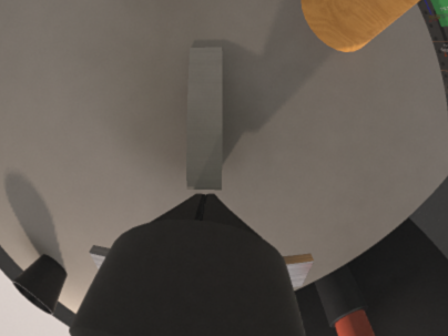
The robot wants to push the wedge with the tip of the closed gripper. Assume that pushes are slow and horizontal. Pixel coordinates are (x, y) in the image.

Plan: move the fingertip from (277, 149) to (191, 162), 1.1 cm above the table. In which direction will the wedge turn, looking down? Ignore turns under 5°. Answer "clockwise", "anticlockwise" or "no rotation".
clockwise
